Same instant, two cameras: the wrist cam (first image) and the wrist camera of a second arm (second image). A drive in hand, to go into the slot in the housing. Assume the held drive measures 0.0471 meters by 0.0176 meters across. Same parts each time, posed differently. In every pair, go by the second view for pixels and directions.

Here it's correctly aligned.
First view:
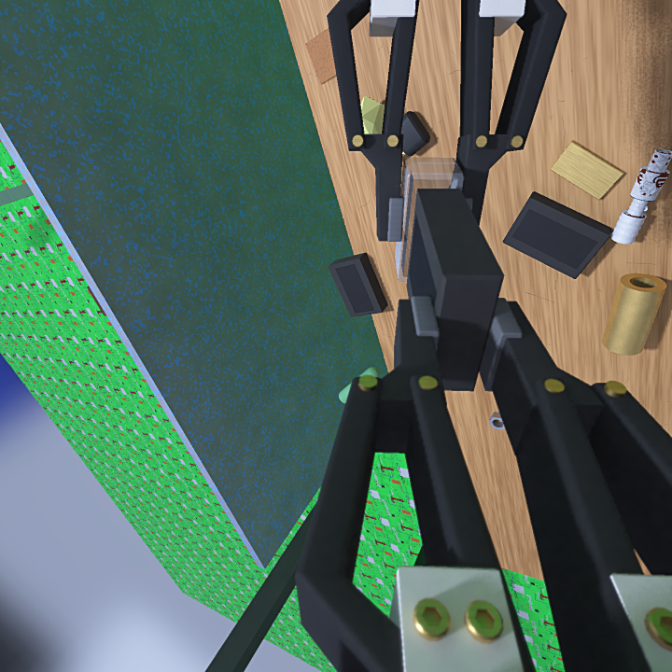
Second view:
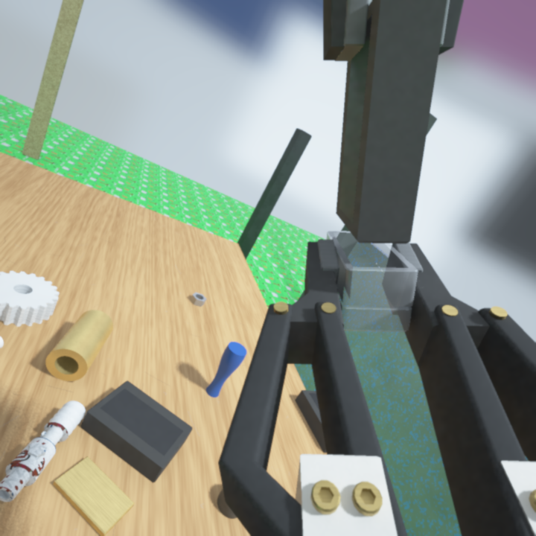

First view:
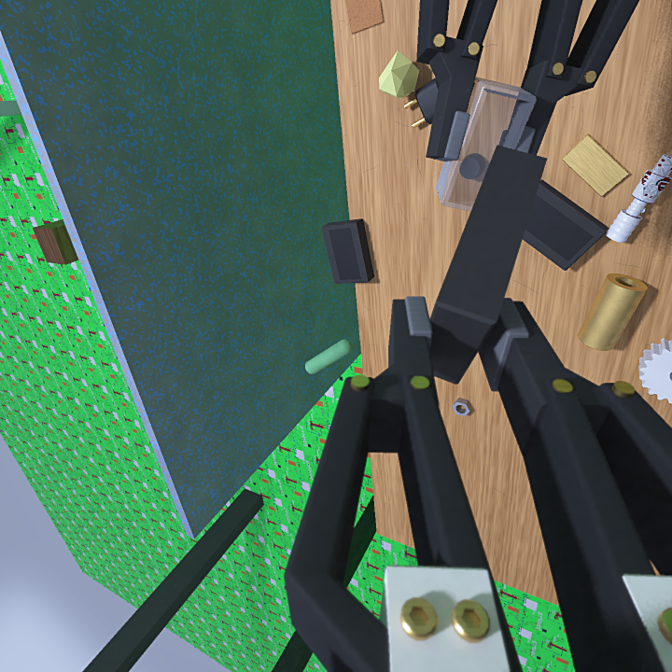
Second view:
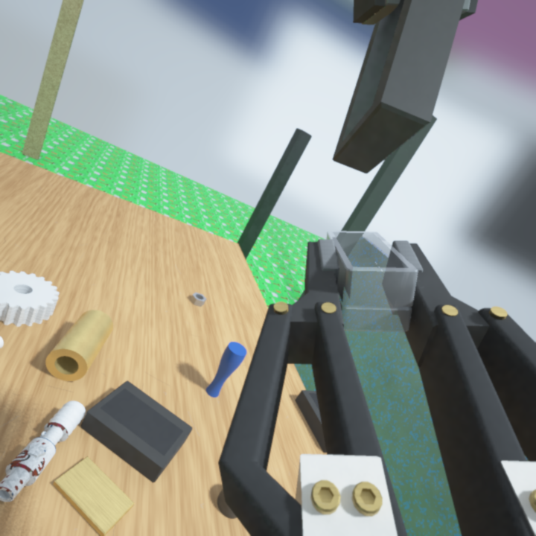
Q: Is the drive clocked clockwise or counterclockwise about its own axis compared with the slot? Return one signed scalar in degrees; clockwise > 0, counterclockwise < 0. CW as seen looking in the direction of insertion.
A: -6

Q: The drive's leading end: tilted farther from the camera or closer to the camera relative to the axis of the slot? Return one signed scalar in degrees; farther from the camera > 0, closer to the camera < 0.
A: -31

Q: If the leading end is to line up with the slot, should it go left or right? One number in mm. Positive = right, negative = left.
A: +1

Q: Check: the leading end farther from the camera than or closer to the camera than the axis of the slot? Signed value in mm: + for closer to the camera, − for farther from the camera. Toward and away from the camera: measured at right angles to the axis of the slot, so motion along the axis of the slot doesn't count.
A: -6

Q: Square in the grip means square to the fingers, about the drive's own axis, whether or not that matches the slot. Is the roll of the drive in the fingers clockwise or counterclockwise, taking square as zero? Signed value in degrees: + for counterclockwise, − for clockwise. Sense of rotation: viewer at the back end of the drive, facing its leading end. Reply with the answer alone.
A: 0

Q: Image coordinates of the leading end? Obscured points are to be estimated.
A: (372,146)

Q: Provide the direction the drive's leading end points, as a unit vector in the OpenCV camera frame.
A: [-0.31, 0.94, -0.13]

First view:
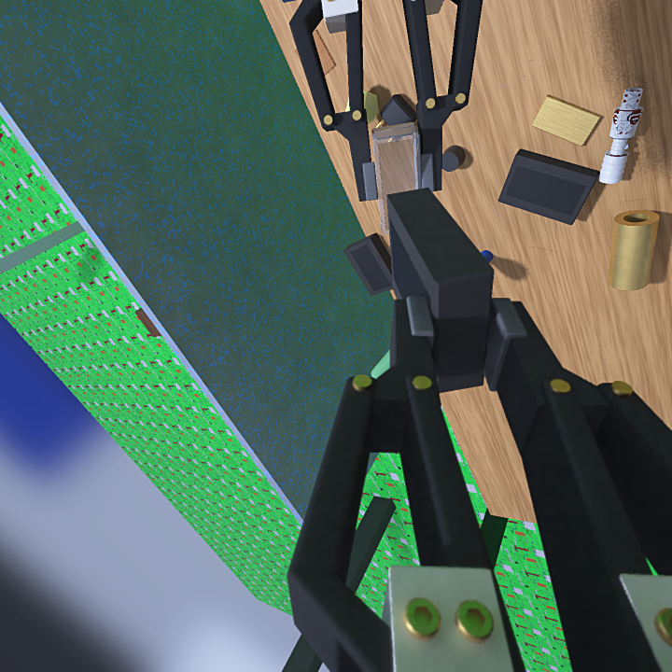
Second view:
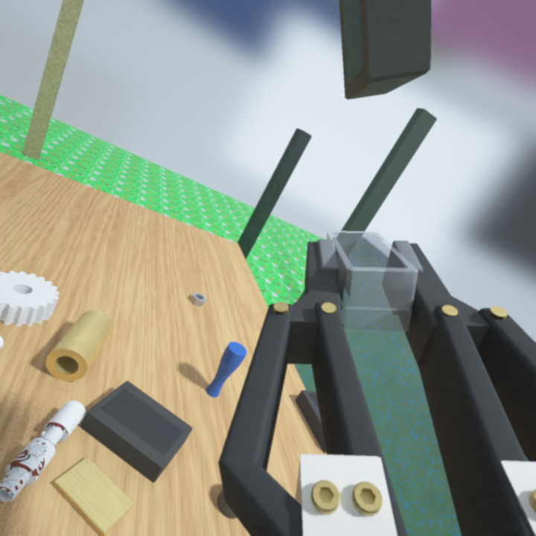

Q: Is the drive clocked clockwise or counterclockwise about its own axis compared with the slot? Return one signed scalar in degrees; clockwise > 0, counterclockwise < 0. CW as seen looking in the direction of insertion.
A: +1

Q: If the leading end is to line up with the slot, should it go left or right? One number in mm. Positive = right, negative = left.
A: +1

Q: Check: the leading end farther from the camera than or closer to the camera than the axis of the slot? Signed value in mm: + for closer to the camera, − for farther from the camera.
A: -4

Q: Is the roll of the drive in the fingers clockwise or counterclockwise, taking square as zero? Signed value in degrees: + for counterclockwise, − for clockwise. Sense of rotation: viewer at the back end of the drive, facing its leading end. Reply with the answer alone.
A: +8

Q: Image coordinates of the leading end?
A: (380,89)

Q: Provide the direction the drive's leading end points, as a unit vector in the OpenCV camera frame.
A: [0.14, 0.94, 0.32]

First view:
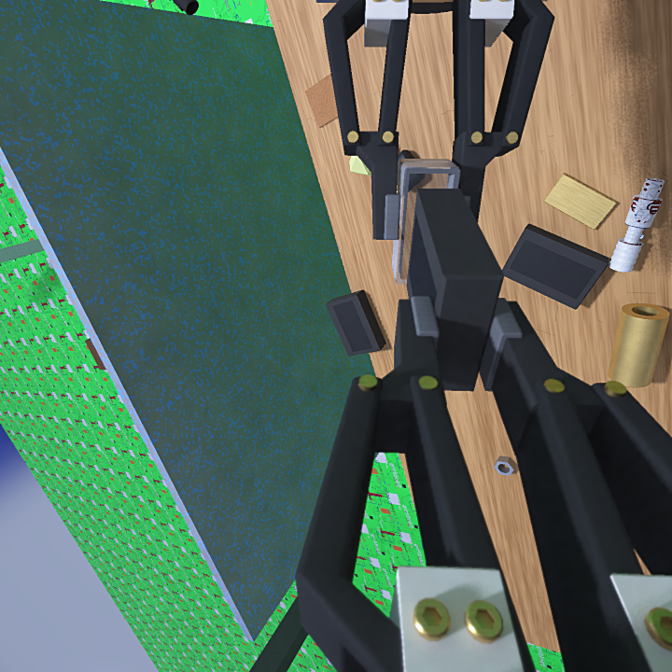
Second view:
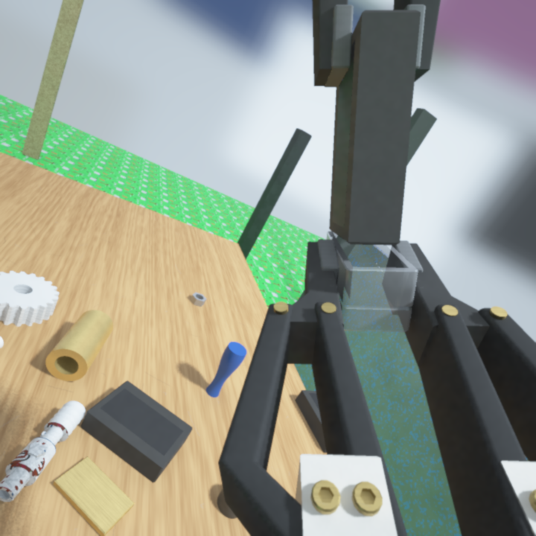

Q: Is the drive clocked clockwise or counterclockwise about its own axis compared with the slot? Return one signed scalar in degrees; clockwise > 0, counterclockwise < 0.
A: 0

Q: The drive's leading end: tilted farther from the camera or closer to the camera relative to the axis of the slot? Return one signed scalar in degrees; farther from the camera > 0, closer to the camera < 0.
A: -8

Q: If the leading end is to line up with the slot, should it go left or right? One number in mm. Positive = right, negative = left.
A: +3

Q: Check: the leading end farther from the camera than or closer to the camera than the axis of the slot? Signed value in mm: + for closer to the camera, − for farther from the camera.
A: -3

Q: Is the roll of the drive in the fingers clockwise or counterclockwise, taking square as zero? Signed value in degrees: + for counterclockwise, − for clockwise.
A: 0

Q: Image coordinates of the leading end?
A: (358,237)

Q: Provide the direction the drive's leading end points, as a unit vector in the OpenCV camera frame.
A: [-0.01, 0.98, 0.20]

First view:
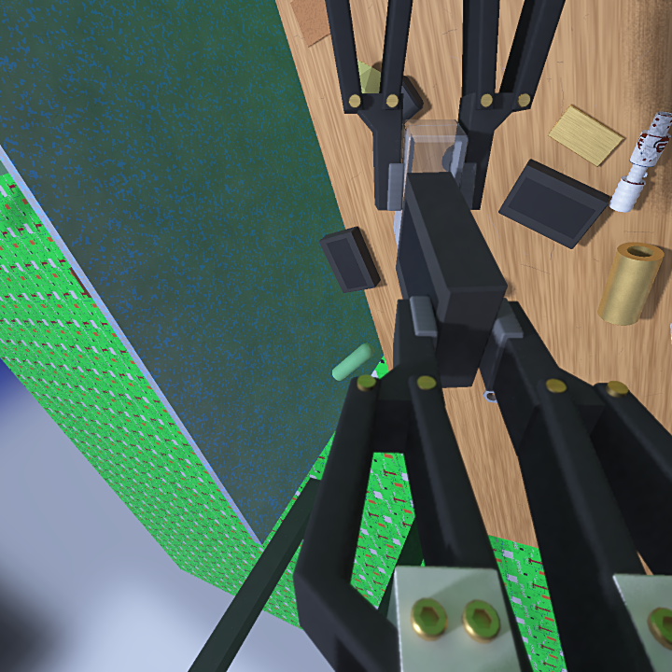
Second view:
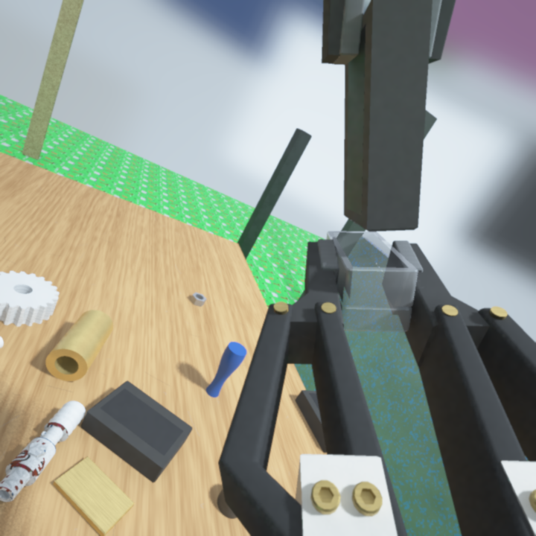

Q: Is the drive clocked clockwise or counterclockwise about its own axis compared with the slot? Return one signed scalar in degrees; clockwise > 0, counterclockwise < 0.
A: 0

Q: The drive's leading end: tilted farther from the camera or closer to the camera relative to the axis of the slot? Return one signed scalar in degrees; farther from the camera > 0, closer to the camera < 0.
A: -4

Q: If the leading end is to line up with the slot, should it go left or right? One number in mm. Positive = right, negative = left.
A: -3

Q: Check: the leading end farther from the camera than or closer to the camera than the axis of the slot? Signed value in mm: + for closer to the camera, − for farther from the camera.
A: -8

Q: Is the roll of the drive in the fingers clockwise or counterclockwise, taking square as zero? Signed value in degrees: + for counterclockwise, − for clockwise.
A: 0

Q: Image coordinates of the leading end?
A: (374,222)

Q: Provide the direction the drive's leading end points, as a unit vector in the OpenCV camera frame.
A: [0.05, 0.97, 0.25]

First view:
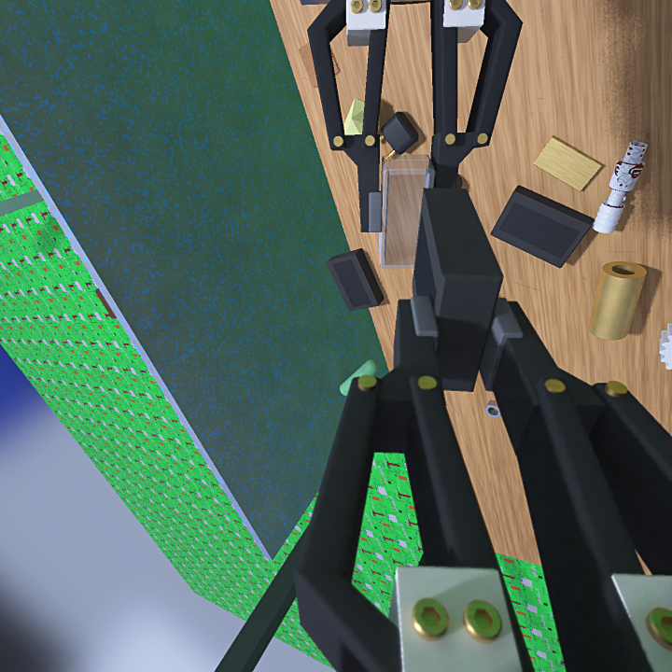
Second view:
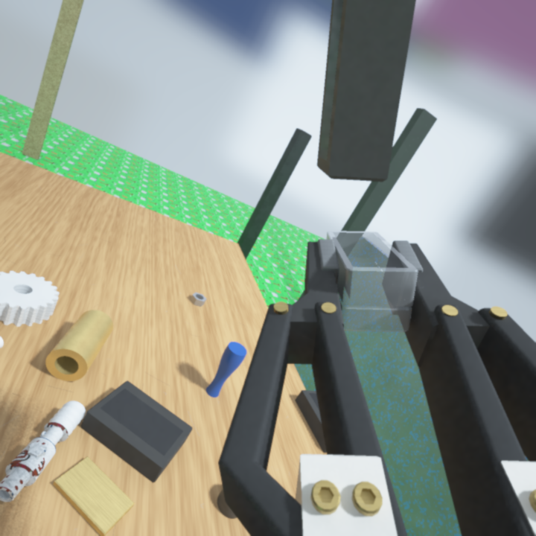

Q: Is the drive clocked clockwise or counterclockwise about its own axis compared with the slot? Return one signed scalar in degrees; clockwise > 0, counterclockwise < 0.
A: +1

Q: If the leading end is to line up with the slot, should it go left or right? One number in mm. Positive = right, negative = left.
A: +10

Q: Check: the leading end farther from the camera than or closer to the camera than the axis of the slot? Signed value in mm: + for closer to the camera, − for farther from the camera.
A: +7

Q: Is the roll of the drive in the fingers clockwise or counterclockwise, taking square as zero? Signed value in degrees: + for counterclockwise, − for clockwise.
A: 0

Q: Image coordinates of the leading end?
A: (345,174)

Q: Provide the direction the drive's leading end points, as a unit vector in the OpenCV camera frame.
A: [-0.05, 0.94, 0.34]
